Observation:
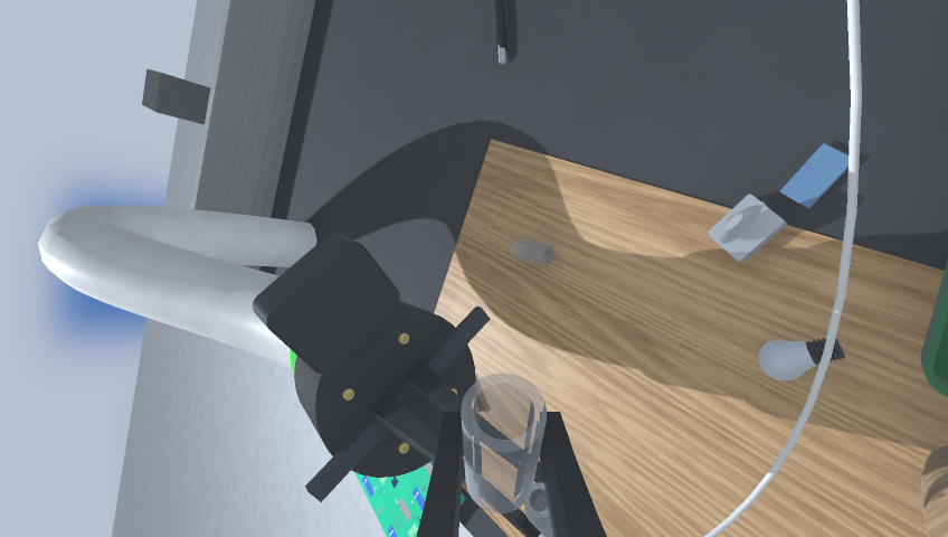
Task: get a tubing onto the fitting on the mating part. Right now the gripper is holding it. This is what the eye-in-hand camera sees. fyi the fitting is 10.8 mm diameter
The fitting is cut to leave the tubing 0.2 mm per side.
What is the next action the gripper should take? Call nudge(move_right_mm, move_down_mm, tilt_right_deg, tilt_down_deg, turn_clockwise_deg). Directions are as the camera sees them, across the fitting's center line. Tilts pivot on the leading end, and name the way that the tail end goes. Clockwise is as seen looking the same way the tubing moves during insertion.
nudge(4.8, -0.1, -19, 2, 0)
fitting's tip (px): [539, 499]
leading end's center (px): [499, 477]
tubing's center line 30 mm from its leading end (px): [503, 413]
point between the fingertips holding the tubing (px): [501, 429]
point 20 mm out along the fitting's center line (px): [518, 472]
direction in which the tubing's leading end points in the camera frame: [0.01, 0.71, 0.70]
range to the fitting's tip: 13.2 cm
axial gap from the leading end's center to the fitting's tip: 19.0 mm
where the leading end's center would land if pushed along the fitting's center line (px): [521, 502]
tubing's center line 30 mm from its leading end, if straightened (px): [450, 422]
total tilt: 19°
